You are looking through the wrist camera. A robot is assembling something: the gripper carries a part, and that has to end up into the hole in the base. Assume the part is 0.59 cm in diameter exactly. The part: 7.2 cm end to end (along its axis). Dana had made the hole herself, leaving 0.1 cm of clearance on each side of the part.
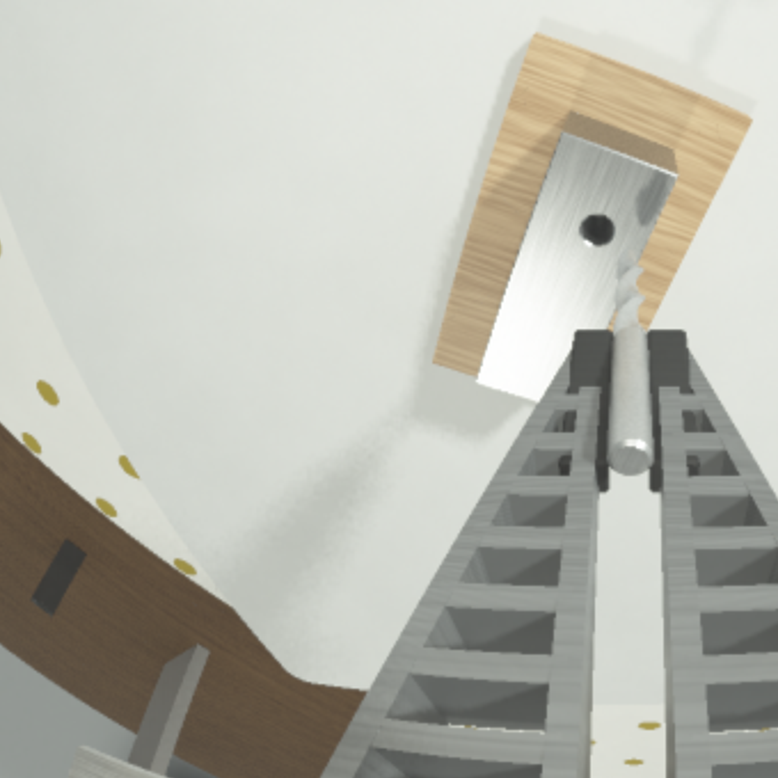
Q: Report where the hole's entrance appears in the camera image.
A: (597, 230)
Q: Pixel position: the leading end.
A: (629, 259)
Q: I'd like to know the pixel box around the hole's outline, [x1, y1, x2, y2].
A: [580, 215, 614, 245]
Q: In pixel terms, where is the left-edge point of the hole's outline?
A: (580, 229)
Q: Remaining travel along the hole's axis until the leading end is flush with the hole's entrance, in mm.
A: 9 mm
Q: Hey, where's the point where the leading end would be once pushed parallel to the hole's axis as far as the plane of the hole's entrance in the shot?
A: (630, 242)
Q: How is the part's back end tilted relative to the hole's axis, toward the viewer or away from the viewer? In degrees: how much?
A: 6° toward
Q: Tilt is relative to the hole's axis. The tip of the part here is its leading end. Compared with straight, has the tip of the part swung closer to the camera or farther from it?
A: farther
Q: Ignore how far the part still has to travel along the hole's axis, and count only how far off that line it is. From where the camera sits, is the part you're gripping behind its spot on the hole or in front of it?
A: Behind
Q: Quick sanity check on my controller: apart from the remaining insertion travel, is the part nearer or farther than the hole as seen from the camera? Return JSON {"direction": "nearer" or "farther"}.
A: {"direction": "farther"}
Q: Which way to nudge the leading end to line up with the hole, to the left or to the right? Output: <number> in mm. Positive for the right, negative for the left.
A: -8
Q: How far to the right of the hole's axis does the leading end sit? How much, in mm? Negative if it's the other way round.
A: 8
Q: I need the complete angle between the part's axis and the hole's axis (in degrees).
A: 6
